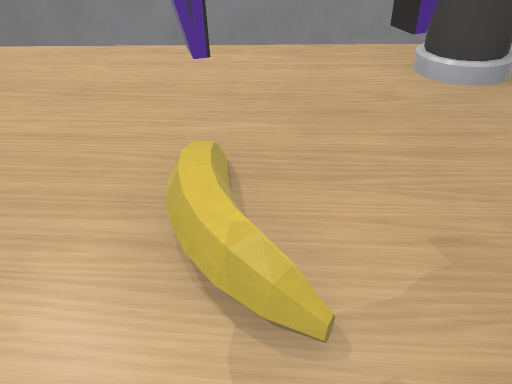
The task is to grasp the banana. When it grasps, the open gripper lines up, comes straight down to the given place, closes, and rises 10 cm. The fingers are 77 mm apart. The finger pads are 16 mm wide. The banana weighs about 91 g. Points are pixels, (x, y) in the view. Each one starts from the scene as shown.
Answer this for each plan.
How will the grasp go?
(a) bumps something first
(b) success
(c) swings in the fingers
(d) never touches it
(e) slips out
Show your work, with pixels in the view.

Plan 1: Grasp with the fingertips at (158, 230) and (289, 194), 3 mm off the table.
Way in: clear.
The fingers overlap it by 27 mm from their tips.
Width at the pads: 38 mm
Once gripped, the pads press on it head-on.
Weight: about 91 g
Center of mass: (217, 213), 15 mm horizontally from the middle of where it's gripped
The pads can hold that.
Answer: b

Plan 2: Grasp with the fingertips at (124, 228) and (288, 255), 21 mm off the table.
Way in: a finger hits the banana at (286, 258).
Answer: a

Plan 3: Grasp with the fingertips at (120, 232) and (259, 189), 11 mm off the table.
Way in: clear.
The fingers overlap it by 19 mm from their tips.
Width at the pads: 37 mm
Once gripped, the pads press on it about 10° from head-on.
Weight: about 91 g
Center of mass: (217, 213), 14 mm horizontally from the middle of where it's gripped
The pads can hold that.
Answer: b
